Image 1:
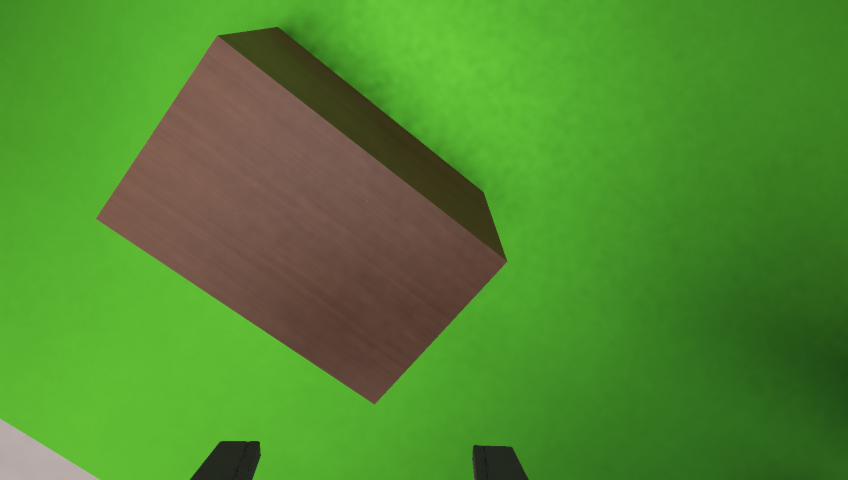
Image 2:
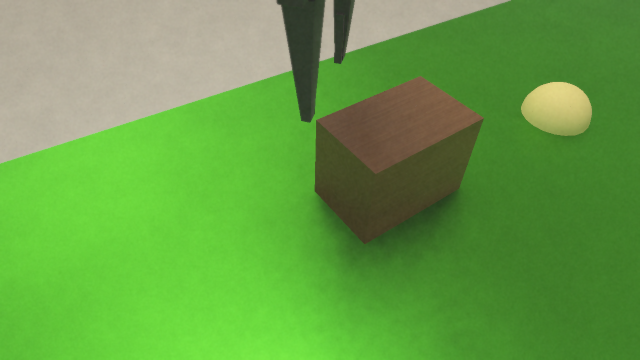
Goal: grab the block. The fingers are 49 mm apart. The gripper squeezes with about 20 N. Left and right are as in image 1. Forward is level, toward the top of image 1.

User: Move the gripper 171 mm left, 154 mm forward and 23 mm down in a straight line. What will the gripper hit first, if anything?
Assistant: Nothing
